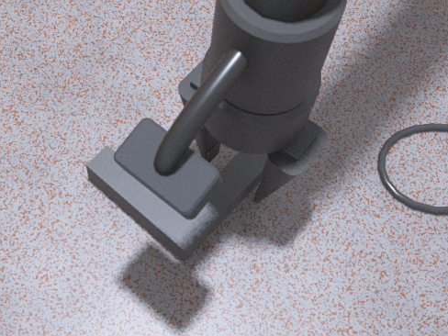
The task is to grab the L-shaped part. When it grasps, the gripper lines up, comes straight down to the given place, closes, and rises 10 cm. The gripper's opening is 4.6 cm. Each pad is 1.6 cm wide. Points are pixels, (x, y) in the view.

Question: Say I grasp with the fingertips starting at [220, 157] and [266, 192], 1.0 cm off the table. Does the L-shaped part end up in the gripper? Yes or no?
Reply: Yes
